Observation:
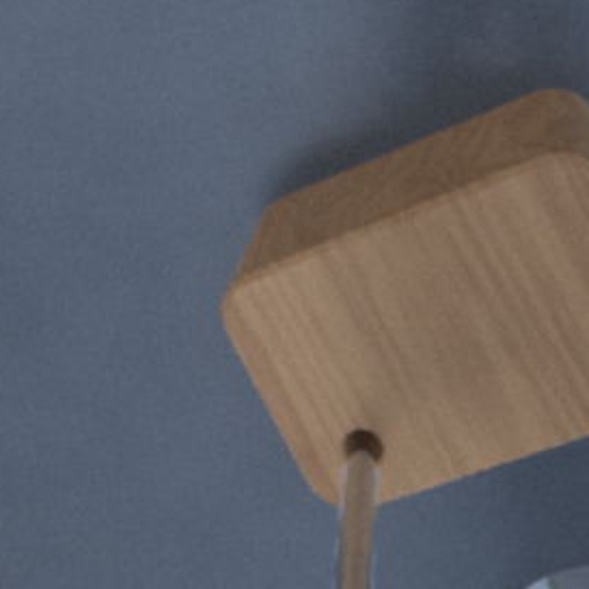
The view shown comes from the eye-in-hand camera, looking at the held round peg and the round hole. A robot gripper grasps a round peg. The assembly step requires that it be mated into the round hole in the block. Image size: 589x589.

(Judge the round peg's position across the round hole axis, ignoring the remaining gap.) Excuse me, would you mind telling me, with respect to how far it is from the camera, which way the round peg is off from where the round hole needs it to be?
Too near the camera
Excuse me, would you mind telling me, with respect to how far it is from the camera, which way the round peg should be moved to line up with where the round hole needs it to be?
Farther from the camera
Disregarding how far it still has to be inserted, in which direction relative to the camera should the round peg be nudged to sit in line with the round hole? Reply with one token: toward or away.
away
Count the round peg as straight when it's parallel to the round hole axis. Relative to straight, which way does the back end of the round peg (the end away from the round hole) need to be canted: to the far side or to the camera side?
Far side
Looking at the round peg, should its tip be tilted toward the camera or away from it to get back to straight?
toward
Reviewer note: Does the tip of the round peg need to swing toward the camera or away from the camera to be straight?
The tip needs to swing 7° toward the camera.
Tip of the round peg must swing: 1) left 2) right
2
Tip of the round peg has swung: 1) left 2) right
1
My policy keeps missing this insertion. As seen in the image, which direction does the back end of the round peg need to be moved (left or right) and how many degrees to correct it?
Left, 5 degrees
